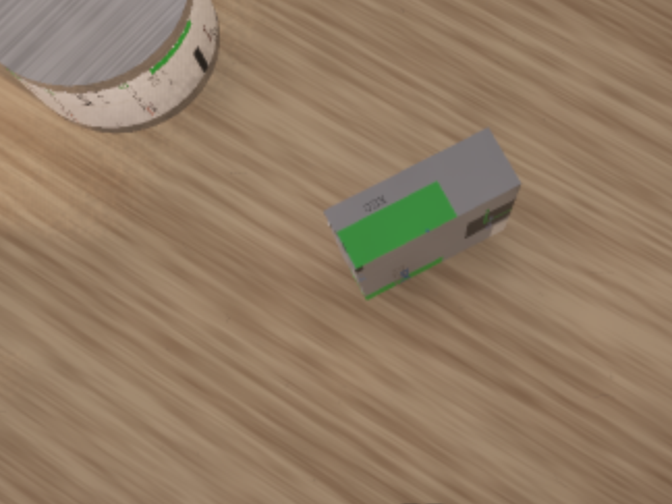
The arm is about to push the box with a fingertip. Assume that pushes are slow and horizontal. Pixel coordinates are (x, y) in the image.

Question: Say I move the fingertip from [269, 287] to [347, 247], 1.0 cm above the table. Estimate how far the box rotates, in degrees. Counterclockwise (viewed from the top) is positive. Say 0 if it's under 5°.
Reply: 0
